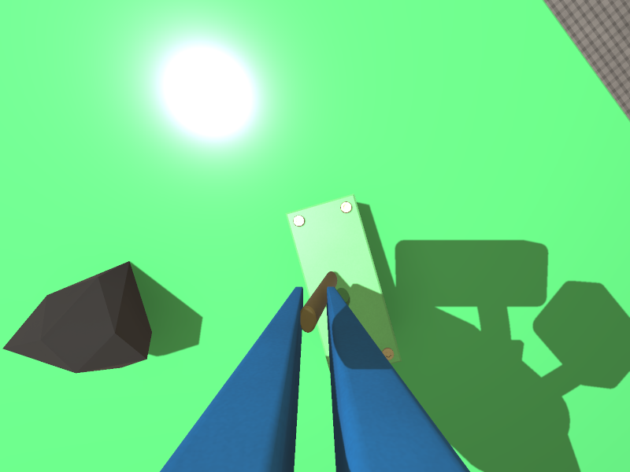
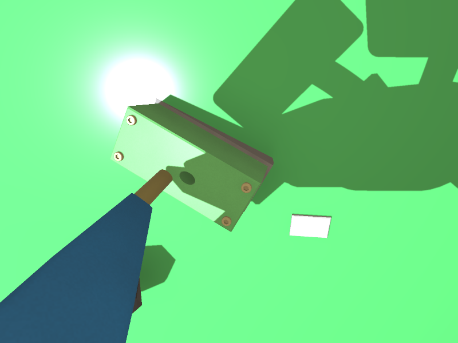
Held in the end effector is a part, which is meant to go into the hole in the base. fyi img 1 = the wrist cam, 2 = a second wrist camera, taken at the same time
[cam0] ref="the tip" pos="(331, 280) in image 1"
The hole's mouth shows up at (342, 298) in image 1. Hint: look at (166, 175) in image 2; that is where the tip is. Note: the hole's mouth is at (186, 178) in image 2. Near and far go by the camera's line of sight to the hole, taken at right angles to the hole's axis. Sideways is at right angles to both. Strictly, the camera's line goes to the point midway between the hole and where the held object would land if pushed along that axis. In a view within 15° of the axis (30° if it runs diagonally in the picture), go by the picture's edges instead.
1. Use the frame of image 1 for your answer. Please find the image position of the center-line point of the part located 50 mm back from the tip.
(311, 312)
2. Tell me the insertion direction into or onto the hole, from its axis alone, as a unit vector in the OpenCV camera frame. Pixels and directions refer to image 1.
[0.07, 0.01, 1.00]
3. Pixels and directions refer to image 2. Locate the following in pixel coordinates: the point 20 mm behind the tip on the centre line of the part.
(148, 193)
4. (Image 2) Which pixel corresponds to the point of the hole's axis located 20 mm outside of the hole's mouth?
(170, 190)
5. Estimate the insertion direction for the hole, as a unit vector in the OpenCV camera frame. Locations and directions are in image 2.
[0.24, -0.28, 0.93]
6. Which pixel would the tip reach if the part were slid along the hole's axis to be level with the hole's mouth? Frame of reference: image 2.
(169, 172)
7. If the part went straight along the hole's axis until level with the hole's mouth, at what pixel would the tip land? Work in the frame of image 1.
(331, 279)
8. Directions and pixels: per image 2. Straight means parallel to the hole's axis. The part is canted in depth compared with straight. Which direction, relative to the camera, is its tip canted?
Toward the camera
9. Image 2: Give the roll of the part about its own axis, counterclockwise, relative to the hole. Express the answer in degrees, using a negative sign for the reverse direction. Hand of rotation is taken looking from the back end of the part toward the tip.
-16
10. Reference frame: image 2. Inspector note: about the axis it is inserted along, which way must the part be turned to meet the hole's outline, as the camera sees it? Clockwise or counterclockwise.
counterclockwise
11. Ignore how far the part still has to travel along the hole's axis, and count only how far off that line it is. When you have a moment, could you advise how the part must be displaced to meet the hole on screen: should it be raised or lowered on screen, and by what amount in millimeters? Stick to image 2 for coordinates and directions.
Lowered, 7.9 mm
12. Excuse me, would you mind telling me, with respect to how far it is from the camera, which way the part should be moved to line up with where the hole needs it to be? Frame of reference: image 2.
Nearer the camera
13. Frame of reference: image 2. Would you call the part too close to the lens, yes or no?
No
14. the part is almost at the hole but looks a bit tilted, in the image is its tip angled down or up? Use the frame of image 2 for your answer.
its tip is angled up.
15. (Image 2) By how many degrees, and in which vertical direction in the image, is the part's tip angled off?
7° up
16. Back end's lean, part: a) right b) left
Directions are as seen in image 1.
b
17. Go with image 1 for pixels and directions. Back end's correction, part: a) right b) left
a
